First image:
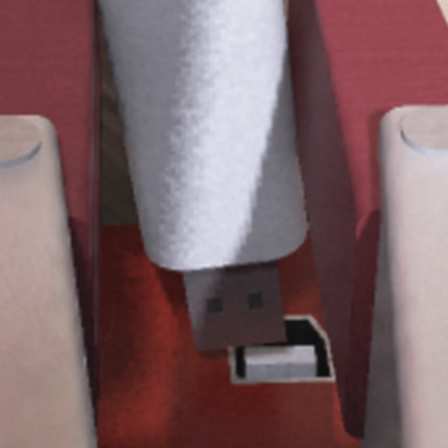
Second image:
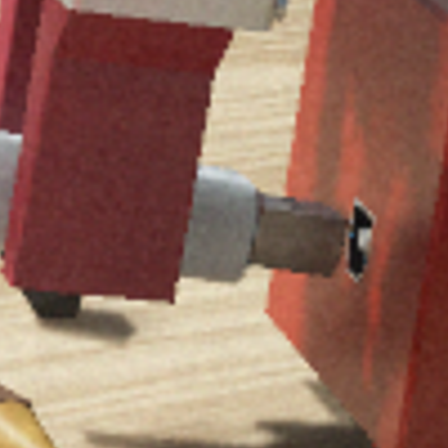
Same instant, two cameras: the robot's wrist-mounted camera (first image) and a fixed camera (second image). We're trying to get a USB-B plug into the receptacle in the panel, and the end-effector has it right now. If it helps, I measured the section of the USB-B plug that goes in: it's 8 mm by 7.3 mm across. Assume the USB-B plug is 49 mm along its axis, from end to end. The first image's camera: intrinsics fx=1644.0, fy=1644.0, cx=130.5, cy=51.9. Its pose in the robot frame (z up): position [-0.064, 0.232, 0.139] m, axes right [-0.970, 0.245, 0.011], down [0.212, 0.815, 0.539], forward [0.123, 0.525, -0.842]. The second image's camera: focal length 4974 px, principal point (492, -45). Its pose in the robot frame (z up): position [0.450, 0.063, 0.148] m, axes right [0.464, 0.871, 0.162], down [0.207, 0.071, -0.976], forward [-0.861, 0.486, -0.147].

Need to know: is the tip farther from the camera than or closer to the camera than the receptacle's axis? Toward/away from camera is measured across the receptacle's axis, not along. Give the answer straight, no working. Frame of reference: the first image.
Closer
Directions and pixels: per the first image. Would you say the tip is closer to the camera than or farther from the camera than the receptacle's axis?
Closer
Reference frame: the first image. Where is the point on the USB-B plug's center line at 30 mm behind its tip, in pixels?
(199, 53)
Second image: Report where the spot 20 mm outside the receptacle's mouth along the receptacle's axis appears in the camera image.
(193, 225)
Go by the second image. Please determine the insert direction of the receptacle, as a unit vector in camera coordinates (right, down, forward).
[0.95, 0.12, 0.28]
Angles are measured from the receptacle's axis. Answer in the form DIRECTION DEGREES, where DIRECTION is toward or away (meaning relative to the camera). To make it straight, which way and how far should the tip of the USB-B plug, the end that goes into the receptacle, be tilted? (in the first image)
toward 5
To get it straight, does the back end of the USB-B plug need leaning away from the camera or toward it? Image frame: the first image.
Away from the camera
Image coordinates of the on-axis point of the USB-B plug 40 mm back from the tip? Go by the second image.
(8, 192)
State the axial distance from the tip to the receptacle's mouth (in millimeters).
4 mm
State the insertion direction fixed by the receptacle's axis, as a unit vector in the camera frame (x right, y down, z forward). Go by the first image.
[0.02, 0.84, 0.54]
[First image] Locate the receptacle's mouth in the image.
(280, 348)
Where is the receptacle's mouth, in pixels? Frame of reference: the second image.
(359, 242)
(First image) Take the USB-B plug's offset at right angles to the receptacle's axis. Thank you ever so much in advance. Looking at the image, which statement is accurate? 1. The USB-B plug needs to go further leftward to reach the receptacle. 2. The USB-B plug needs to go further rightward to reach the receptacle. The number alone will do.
2
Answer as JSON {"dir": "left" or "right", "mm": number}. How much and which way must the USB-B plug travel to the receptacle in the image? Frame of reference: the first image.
{"dir": "right", "mm": 4}
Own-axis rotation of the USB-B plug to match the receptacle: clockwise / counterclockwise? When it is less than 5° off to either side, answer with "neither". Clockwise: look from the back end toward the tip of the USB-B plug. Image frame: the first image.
neither
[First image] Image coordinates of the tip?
(238, 318)
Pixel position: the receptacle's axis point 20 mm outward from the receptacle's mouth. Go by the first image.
(286, 173)
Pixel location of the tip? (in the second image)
(331, 241)
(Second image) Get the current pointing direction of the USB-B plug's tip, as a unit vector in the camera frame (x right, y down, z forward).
[0.90, 0.16, 0.40]
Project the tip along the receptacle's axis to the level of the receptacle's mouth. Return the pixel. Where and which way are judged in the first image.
(238, 354)
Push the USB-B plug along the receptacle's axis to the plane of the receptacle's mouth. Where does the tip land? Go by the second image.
(367, 245)
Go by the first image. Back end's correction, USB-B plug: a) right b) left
a
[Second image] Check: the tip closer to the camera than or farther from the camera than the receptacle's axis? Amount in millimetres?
Closer, 4 mm
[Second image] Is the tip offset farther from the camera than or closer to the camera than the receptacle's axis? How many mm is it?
Closer, 4 mm
